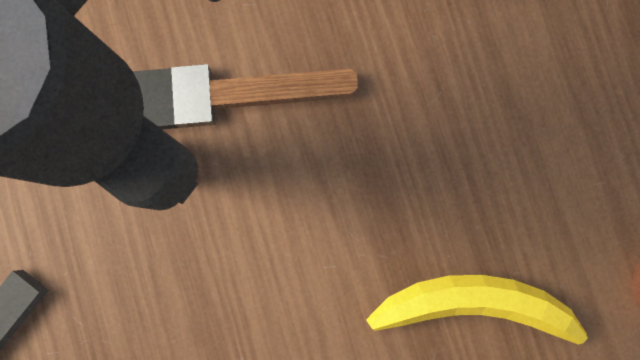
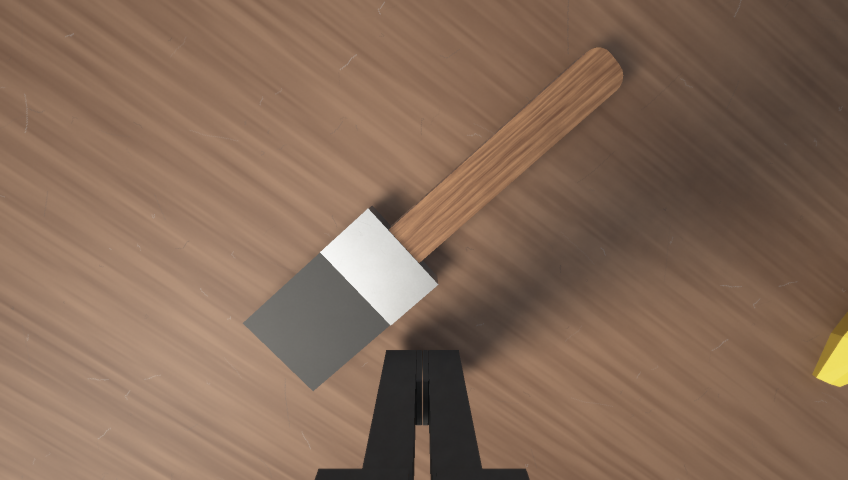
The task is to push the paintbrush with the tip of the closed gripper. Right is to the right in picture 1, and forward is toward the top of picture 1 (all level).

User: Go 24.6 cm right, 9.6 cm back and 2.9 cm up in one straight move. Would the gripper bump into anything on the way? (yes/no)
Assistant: no
